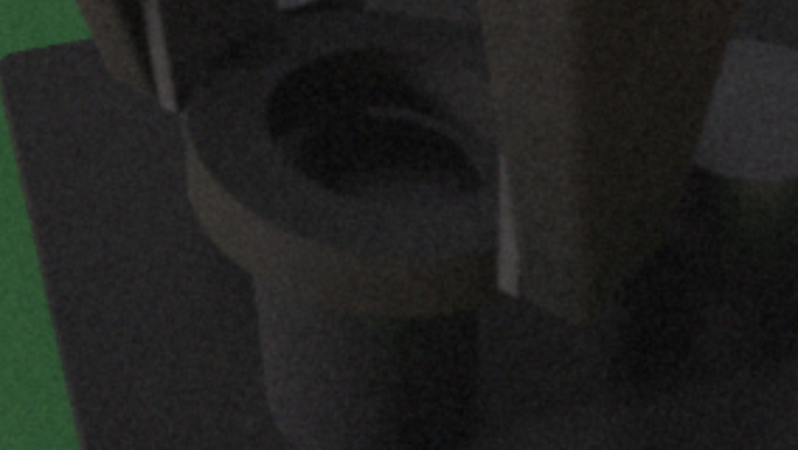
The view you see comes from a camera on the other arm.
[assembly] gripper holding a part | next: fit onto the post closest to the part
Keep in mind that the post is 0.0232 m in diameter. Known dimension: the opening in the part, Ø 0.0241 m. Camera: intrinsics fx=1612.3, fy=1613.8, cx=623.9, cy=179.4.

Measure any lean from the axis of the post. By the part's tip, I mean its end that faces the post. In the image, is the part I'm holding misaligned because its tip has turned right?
No

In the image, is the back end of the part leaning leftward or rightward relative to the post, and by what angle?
Rightward, 7°

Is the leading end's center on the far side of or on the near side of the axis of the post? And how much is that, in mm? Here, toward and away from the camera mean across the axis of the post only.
Near side, 1.4 mm

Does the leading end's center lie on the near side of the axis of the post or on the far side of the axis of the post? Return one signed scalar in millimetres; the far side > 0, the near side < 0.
-1.4

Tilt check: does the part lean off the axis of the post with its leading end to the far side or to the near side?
Near side

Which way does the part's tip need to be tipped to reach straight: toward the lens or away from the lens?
Away from the lens, by 3°.

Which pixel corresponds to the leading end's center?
[387, 182]

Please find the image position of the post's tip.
[365, 192]

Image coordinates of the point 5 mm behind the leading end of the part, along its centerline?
[392, 142]

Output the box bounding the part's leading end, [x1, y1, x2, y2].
[187, 67, 577, 318]

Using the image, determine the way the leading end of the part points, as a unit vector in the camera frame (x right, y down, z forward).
[-0.19, 0.76, 0.62]

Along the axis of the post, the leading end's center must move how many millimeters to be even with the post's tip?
2.7 mm

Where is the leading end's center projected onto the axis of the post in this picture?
[364, 173]

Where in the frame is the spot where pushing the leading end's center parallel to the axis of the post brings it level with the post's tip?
[387, 201]
